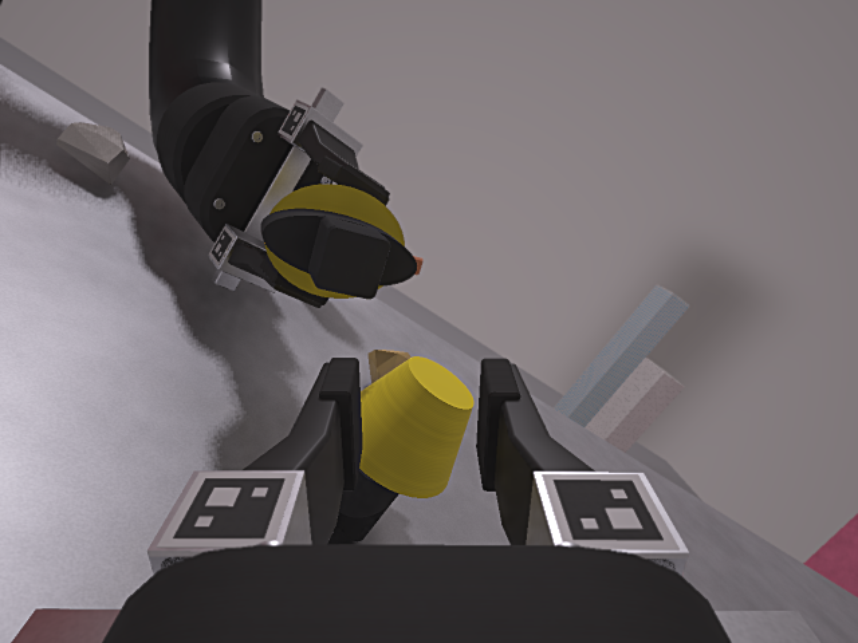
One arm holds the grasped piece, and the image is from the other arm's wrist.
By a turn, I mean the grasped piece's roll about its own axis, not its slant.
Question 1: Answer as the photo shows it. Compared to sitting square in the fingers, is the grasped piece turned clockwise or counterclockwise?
Counterclockwise

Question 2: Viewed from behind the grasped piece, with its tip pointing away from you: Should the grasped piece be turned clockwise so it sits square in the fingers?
No

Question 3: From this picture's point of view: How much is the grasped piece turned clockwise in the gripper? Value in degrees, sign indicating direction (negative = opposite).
-16

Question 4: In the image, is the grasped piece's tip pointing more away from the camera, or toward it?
Toward

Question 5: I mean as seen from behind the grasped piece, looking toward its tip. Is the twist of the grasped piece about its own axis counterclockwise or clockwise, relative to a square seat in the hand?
Clockwise
